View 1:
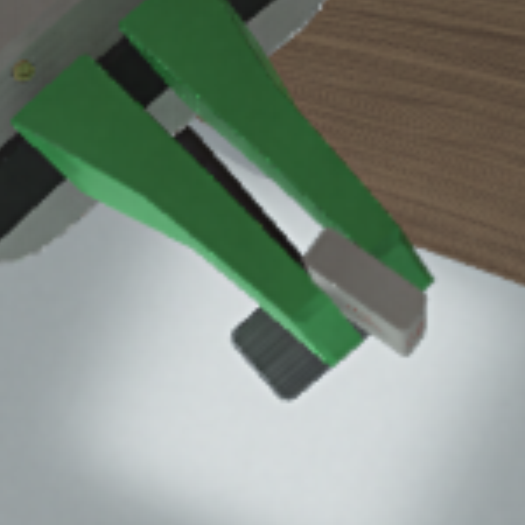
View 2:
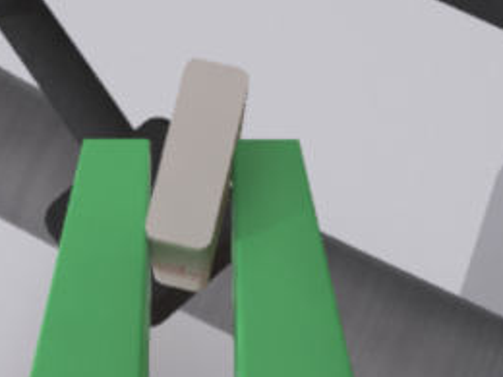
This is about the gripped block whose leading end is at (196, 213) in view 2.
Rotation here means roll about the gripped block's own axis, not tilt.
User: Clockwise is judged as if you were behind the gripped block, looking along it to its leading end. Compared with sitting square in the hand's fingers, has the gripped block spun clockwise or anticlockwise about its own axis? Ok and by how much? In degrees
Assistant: 13 degrees clockwise

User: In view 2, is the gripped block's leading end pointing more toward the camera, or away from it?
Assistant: Away

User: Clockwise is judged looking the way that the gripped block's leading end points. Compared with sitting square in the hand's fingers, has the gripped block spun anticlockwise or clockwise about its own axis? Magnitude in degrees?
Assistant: 13 degrees clockwise

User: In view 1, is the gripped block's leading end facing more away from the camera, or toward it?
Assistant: Toward

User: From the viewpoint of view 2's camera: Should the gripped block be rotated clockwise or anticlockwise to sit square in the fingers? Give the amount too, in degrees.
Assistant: 13 degrees anticlockwise

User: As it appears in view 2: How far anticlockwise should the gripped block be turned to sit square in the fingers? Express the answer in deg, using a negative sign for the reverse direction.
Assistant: 13
